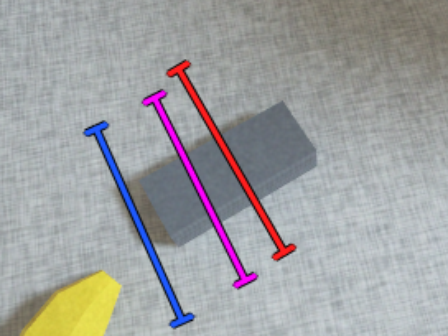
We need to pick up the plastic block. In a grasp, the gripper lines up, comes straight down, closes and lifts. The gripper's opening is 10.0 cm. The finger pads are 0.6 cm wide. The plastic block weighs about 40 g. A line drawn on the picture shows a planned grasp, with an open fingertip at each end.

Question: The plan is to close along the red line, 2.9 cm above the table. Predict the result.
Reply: The fingers miss it, and close on air.
